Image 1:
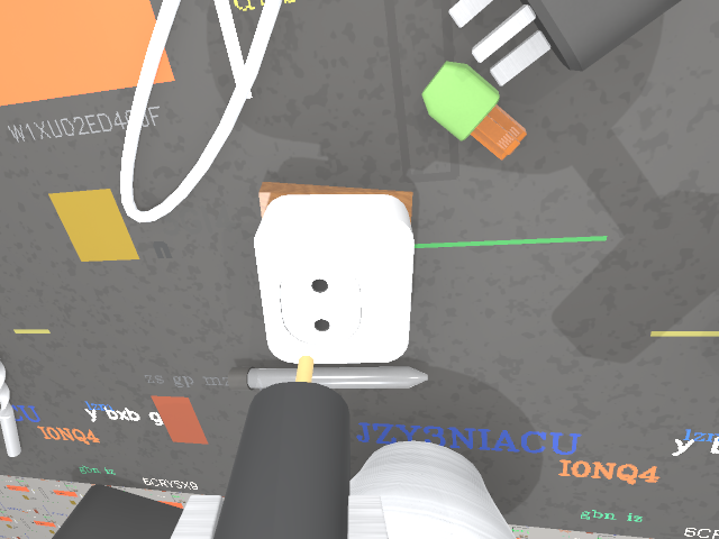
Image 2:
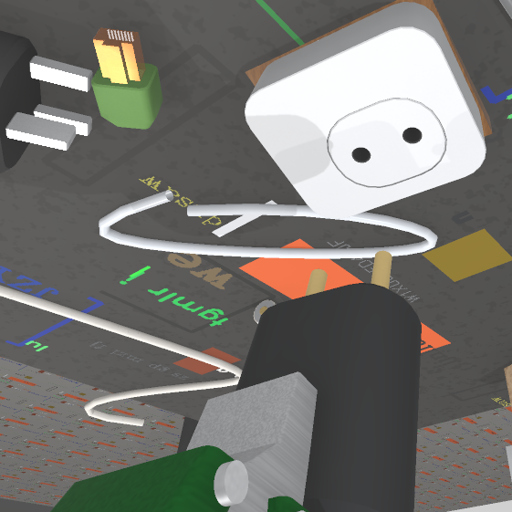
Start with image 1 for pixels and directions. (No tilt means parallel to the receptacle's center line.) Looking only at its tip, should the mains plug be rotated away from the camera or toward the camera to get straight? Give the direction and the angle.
Toward the camera, 2°
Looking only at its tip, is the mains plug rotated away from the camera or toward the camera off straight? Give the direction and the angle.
Away from the camera, 2°
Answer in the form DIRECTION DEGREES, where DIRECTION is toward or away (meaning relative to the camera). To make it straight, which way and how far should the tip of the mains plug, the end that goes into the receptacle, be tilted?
toward 2
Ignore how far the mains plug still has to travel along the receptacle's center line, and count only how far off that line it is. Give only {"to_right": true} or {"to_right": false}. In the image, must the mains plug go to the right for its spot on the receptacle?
{"to_right": true}
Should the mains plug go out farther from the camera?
Yes
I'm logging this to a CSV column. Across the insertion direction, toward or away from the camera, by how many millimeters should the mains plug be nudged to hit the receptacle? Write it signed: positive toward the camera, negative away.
-7
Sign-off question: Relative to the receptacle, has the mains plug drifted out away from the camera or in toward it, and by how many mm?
In toward the camera, 7 mm
